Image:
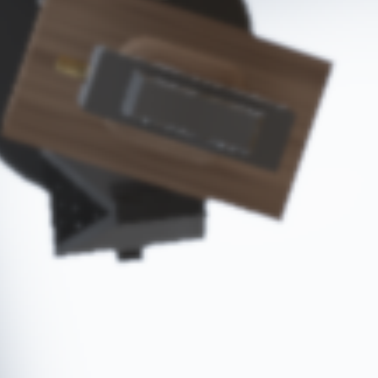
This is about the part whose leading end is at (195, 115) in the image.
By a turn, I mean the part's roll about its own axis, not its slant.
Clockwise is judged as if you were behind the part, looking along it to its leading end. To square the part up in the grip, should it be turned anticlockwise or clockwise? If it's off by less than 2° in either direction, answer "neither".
Clockwise
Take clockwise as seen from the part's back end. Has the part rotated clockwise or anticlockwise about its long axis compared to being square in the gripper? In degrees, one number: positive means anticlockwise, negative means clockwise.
24
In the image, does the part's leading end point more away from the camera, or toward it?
Toward
